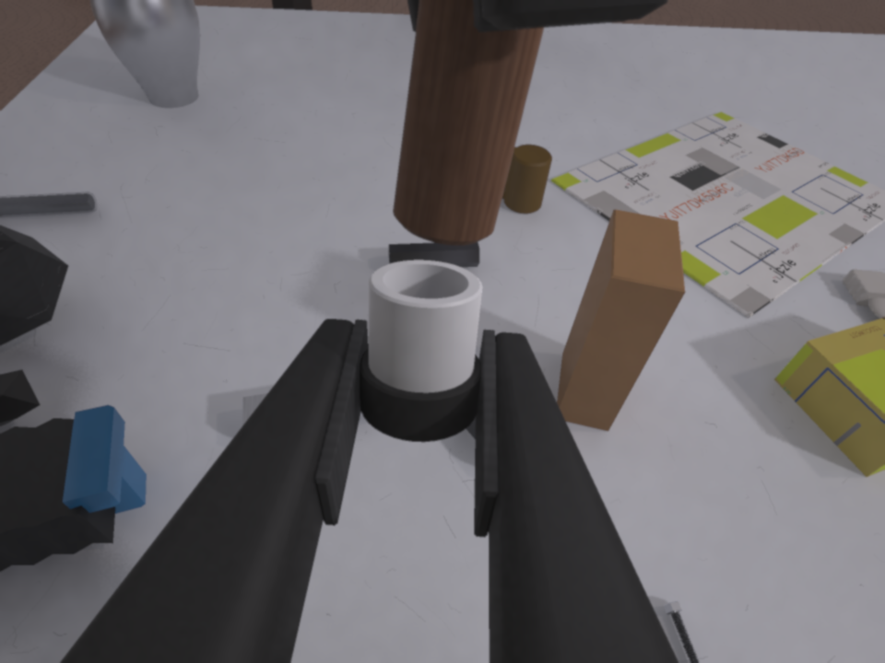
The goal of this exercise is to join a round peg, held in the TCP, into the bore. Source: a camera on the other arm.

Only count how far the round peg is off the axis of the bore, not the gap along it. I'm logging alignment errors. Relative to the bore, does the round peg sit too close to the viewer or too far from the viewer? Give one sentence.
It sits too close to the viewer.
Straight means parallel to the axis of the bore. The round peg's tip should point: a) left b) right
b
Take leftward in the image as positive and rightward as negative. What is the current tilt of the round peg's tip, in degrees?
6°
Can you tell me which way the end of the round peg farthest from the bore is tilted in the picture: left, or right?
Right
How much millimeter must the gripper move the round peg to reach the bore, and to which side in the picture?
1.8 mm to the left
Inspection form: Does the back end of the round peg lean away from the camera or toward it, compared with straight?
The back end leans 6° toward the camera.
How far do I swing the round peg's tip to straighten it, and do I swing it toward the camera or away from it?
6°, toward the camera
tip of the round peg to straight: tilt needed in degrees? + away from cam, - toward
-6°
